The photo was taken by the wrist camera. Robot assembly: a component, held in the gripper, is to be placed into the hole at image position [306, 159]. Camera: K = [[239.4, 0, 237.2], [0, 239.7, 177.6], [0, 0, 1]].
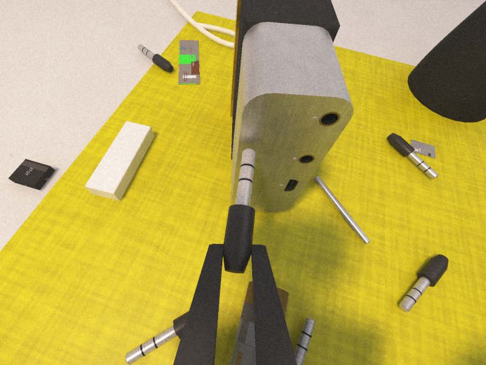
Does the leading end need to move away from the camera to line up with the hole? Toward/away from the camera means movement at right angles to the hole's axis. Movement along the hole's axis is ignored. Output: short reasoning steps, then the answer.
Leading end at (249, 151), hole at (306, 159)
Gap along the axis ≈ 3.0 mm
Pushed straight in, it lands at (249, 146)
Its miss has a component of 18.9 px towards the camera
Scale that way ≈ 1.15 px/mm
Offset = 18.9 / 1.15 = 16.4 mm
Answer: yes

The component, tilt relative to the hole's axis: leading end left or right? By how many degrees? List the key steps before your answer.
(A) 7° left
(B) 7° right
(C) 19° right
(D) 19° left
Leading end at (249, 151)
50 mm back along its center line: (235, 259)
If it were straight, that would be at (251, 259)
The difference has a component of 14.8 px left
At about 2.61 px/mm, that's 14.8 / 2.61 = 5.7 mm
Its back end leans asin(5.7 / 50) = 7° that way, so its leading end points right
Answer: B

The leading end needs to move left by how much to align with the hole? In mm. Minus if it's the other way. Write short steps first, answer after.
Leading end at (249, 151), hole at (306, 159)
Gap along the axis ≈ 3.0 mm
Pushed straight in, it lands at (249, 146)
Its miss has a component of 55.8 px left
Scale that way ≈ 2.02 px/mm
Offset = 55.8 / 2.02 = 27.6 mm
Answer: -27.6

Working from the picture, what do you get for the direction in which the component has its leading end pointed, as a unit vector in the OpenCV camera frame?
[0.12, -0.87, 0.48]

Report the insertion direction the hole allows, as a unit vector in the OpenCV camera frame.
[0.01, -0.87, 0.50]

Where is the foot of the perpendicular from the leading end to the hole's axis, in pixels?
(307, 164)
